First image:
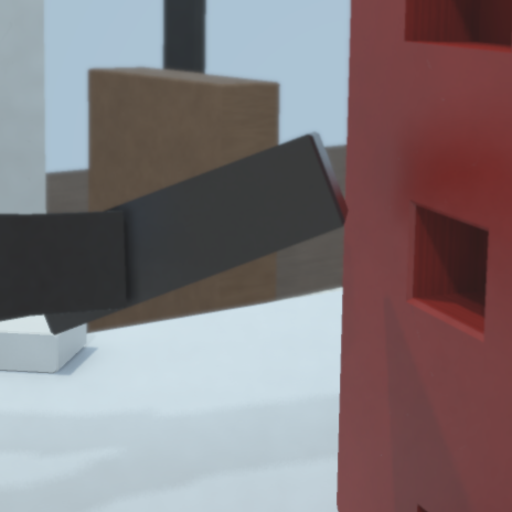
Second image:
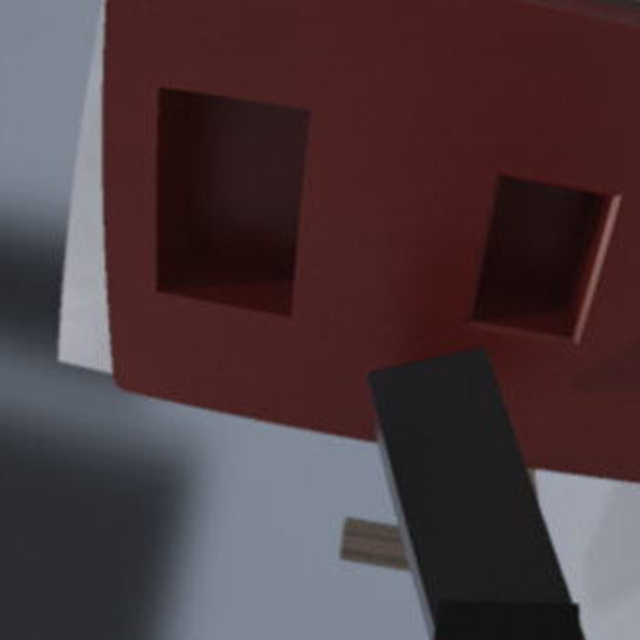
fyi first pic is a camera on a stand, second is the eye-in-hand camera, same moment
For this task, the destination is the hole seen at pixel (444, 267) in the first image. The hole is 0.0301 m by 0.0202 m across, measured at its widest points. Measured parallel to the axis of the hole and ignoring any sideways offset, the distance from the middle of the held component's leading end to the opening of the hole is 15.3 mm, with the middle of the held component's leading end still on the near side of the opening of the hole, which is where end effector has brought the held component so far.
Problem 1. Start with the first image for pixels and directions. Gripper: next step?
Tilt the held component's back end 17° up in the image and 28° closer to the camera, pivoting on its leading end. Twist it 11° clockwise, as seen from its back end. Move the held component 20.4 mm down in the image and 18.8 mm closer to the camera. Then push it straight in.

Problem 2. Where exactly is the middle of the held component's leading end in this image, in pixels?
(331, 175)

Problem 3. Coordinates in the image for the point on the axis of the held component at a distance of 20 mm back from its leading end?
(243, 208)

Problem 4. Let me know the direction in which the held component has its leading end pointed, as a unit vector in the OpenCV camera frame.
[0.94, -0.35, -0.02]

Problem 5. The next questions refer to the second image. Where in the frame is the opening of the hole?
(539, 263)

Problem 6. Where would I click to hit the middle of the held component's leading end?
(426, 398)

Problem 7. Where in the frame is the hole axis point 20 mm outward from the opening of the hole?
(544, 320)

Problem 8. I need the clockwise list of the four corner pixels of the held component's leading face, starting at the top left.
(371, 370), (479, 347), (472, 420), (380, 441)

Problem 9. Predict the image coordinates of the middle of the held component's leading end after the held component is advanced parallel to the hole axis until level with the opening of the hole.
(433, 350)

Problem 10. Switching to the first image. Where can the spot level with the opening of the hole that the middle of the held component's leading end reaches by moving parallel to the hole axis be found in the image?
(396, 172)

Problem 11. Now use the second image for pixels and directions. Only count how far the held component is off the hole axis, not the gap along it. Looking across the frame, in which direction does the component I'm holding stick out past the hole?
To the left.

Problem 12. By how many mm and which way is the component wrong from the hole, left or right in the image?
19.0 mm left

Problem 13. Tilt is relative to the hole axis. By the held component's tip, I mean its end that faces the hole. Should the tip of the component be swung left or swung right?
It should be swung right.
